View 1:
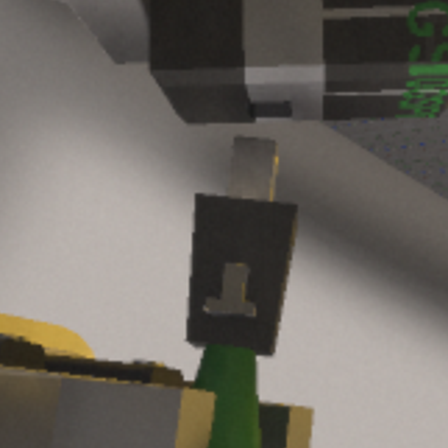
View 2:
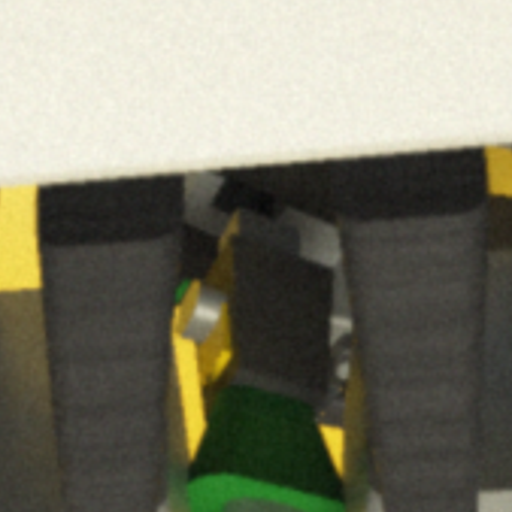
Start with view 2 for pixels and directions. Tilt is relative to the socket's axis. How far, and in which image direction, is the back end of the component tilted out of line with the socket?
7° to the right
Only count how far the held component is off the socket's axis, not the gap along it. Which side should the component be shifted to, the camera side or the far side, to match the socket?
The far side, 1.0 mm.
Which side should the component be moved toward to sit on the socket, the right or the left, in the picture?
left
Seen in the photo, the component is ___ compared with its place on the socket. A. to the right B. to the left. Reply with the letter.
A
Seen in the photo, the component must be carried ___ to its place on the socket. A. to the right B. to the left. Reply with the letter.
B
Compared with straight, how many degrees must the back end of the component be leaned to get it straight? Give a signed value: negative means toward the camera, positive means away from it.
+5°
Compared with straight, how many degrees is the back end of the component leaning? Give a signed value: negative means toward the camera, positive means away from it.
-5°
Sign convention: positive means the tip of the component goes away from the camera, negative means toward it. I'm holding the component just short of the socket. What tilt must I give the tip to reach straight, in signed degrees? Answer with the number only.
-5
